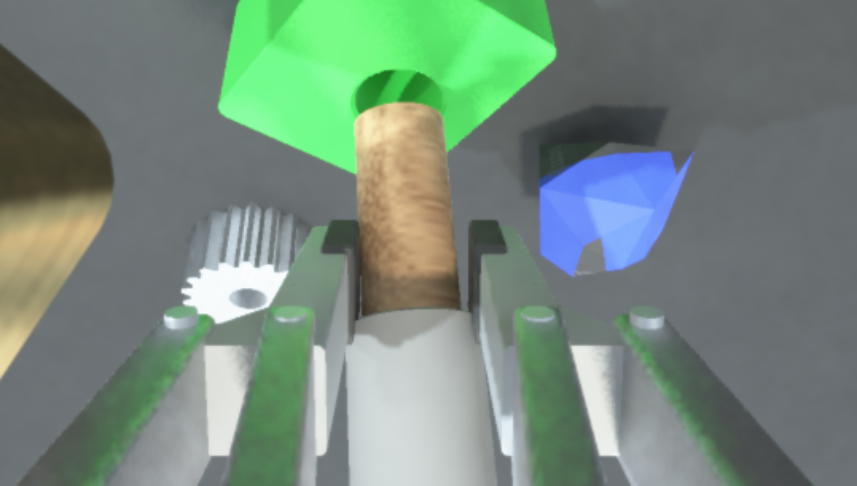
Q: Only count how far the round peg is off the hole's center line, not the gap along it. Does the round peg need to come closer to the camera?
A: No.
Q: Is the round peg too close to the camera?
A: Yes.
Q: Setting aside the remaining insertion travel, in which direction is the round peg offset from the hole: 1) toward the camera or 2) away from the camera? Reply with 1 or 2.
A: 1
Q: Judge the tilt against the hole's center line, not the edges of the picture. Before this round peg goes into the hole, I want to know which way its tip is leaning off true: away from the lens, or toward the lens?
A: Toward the lens
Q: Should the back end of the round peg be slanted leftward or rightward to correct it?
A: It should be slanted leftward.
